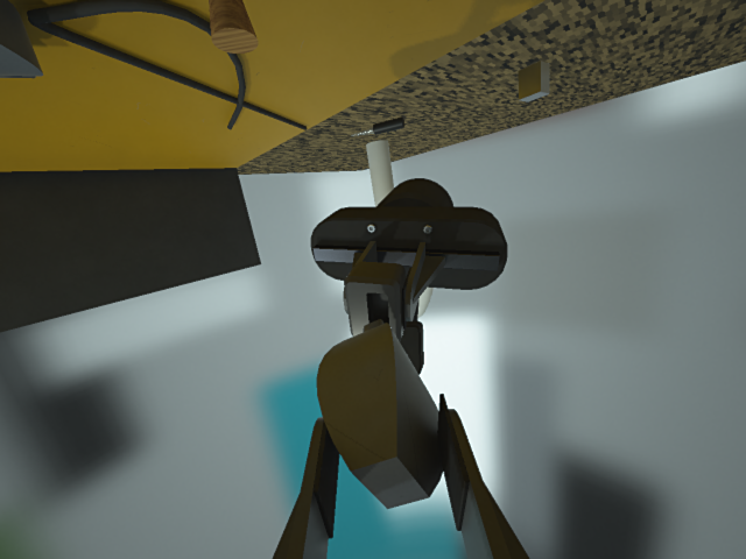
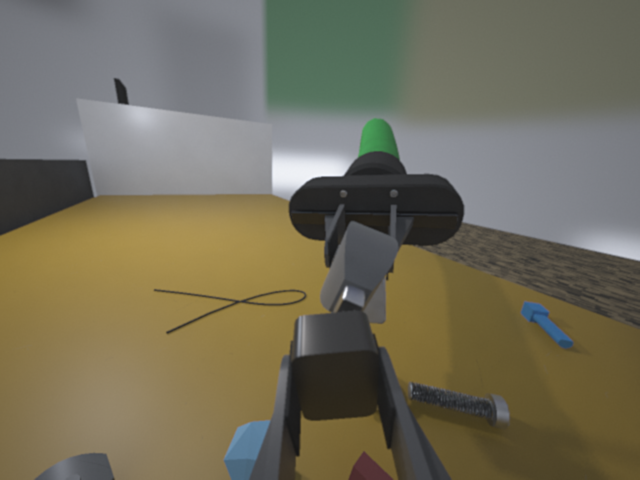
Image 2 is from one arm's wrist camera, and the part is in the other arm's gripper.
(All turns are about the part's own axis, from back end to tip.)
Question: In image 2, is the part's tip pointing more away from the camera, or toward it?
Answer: Toward
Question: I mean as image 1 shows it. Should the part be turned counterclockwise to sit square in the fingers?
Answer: No
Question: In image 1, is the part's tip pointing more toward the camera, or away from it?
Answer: Away
